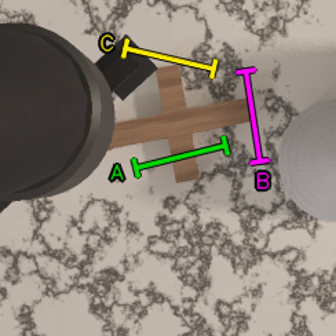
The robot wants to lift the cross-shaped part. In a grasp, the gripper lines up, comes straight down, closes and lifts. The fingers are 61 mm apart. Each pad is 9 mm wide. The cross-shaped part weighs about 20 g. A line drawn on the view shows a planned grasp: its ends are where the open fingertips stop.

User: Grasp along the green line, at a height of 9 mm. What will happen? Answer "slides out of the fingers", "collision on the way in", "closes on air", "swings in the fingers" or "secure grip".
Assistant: secure grip
